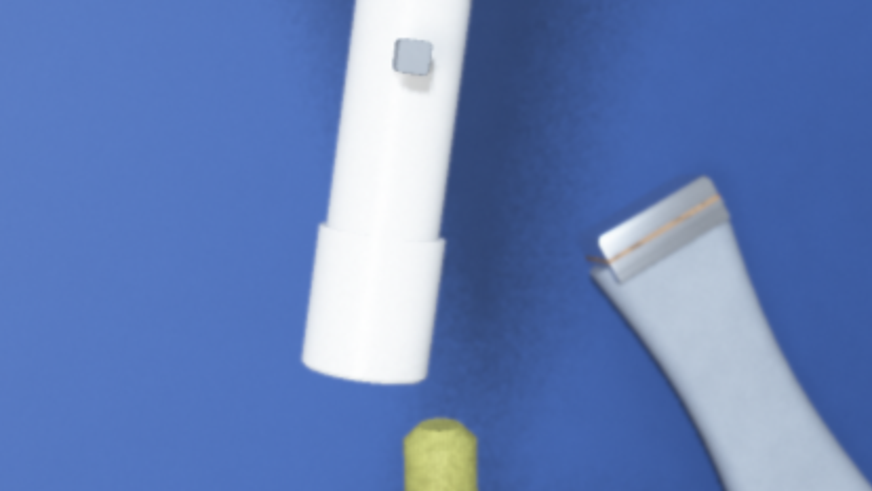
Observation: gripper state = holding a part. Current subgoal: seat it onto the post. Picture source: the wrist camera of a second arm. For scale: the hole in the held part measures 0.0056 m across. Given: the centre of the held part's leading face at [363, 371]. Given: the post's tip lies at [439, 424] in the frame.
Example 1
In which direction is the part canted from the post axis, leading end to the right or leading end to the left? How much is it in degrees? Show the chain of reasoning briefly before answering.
Leading end at [363, 371]
20 mm back along its center line: [400, 102]
If it were straight, that would be at [355, 103]
The difference has a component of 43.8 px to the right
At about 13.82 px/mm, that's 43.8 / 13.82 = 3.2 mm
Its tail end leans asin(3.2 / 20) = 9° that way, so its leading end points to the left
Answer: Left, 9°
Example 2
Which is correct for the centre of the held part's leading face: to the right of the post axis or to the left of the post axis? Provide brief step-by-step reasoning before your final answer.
Leading end at [363, 371], post at [439, 424]
Gap along the axis ≈ 1.8 mm
Pushed straight on, it lands at [364, 394]
Its miss has a component of 74.4 px to the left
Scale that way ≈ 13.8 px/mm
Offset = 74.4 / 13.8 = 5.4 mm
Answer: Left
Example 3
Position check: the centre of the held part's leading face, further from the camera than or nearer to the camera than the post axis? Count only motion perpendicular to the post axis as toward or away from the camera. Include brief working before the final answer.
Leading end at [363, 371], post at [439, 424]
Gap along the axis ≈ 1.8 mm
Pushed straight on, it lands at [364, 394]
Its miss has a component of 31.8 px further from the camera
Scale that way ≈ 4.09 px/mm
Offset = 31.8 / 4.09 = 7.8 mm
Answer: Further
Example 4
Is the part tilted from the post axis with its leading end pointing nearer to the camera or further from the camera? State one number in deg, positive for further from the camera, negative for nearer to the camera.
-7
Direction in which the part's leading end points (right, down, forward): [-0.13, 0.98, 0.12]
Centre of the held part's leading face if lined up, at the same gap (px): [439, 400]
